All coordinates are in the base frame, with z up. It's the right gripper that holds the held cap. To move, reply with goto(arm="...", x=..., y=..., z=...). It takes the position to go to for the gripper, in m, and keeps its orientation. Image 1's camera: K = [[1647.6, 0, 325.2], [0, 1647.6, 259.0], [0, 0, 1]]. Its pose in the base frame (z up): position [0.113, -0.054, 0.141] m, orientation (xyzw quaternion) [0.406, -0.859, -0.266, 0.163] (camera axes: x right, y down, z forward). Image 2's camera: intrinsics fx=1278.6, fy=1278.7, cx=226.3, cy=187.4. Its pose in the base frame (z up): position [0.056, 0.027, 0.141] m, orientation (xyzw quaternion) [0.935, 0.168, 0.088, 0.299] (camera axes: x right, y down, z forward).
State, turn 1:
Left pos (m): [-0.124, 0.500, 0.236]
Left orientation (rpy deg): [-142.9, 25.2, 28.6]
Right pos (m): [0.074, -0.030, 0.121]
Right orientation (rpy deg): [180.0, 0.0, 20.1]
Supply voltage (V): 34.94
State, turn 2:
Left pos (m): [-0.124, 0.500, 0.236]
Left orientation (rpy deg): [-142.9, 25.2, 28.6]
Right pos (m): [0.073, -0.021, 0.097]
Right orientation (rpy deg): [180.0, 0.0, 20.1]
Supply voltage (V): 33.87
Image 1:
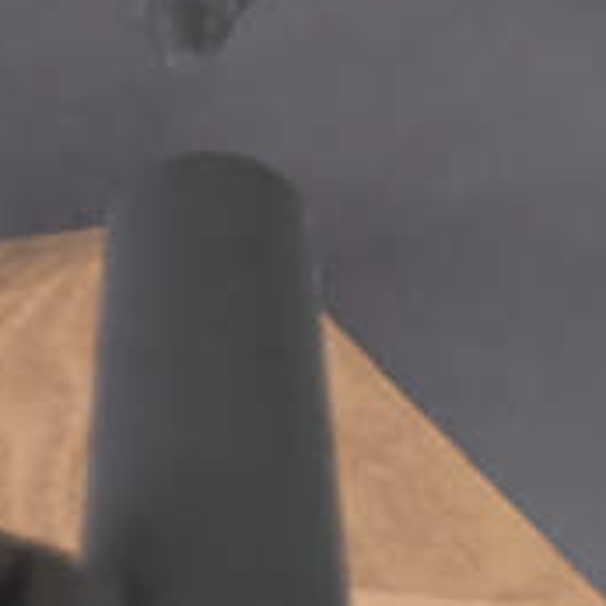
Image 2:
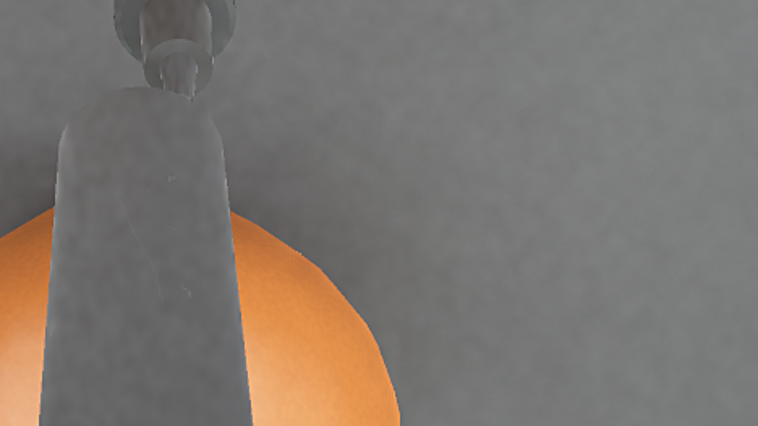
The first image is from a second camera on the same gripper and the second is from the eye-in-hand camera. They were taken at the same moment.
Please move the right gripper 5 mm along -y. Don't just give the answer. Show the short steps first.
Now at [0.073, -0.021, 0.097]
Move by [0.000, -0.005, 0.000]
x: 0.073 + 0.000 = 0.073
y: -0.021 - 0.005 = -0.026
z: 0.097 + 0.000 = 0.097
Answer: goto(arm="right", x=0.073, y=-0.026, z=0.097)
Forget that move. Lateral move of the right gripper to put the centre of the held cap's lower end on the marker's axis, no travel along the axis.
goto(arm="right", x=0.077, y=-0.023, z=0.097)
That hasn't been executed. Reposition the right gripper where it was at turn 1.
goto(arm="right", x=0.074, y=-0.030, z=0.121)
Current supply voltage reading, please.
33.87 V
